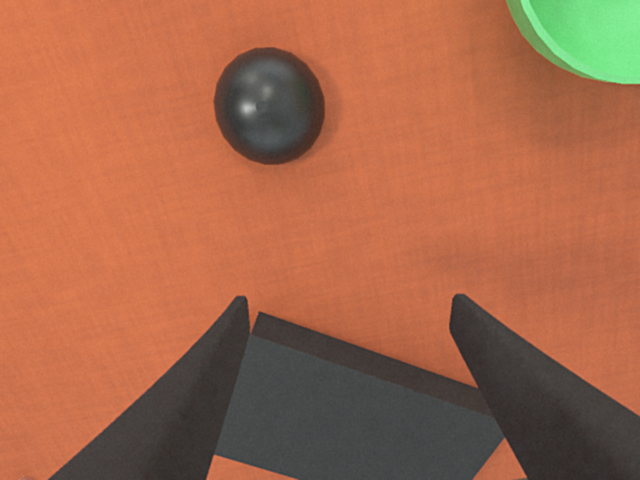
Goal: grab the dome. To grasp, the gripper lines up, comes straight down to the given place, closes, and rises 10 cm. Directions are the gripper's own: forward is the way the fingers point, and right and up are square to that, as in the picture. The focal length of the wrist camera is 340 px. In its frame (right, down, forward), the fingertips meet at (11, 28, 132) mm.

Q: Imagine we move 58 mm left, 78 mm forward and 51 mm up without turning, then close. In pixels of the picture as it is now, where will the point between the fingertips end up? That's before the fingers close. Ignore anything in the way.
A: (236, 160)

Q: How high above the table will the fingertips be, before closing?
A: 30 mm

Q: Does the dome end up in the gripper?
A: No.

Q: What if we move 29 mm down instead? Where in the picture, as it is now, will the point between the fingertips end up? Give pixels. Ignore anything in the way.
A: (348, 374)

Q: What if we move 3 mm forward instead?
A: (349, 309)

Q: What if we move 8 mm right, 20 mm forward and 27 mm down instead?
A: (361, 340)

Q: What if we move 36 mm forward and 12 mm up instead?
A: (344, 250)
